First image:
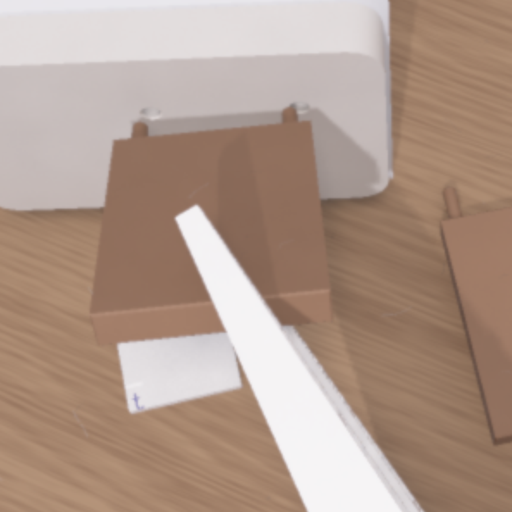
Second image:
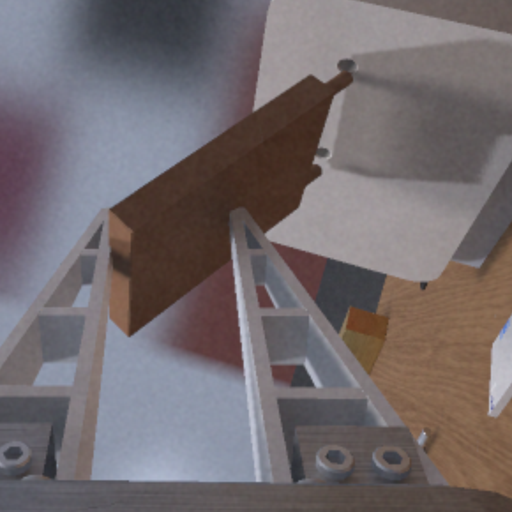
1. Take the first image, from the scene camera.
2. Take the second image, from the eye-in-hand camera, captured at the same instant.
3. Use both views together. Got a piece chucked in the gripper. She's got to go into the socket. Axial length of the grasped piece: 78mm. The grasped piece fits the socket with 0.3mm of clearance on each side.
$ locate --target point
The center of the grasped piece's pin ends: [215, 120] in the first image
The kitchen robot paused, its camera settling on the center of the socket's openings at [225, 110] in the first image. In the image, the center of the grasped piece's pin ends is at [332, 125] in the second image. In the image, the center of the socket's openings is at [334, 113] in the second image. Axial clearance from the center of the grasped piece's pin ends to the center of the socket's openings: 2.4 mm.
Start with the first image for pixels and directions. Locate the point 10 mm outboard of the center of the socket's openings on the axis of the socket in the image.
[224, 146]

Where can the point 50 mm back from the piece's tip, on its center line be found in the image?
[214, 236]

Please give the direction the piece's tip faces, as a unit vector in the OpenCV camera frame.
[-0.09, -0.65, 0.75]

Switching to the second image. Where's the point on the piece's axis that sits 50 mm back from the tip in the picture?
[203, 218]

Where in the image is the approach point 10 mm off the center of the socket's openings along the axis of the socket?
[326, 140]

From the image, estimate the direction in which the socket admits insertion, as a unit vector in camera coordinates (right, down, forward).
[0.34, -0.80, 0.49]

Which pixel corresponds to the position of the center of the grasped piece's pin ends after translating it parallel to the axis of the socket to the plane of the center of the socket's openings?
[334, 119]

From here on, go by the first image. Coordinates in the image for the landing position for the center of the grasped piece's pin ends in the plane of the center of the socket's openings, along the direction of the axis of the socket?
[215, 112]

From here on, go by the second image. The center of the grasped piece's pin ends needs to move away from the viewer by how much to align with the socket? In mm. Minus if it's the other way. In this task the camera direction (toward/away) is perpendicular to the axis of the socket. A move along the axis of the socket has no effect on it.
-3

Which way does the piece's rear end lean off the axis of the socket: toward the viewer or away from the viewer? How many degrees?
toward, 5 degrees

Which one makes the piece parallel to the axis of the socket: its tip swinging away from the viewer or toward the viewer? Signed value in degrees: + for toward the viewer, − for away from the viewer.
+5

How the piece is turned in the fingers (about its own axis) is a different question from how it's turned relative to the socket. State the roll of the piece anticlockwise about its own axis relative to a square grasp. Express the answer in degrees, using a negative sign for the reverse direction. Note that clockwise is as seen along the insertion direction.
-5

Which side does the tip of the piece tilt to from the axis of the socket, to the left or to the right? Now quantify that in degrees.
right, 29 degrees

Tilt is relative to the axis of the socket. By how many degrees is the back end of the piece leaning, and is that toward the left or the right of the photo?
29°, toward the left.

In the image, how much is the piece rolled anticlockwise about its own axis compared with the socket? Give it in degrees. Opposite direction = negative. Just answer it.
0

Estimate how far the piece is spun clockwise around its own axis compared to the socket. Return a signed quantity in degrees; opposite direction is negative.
0
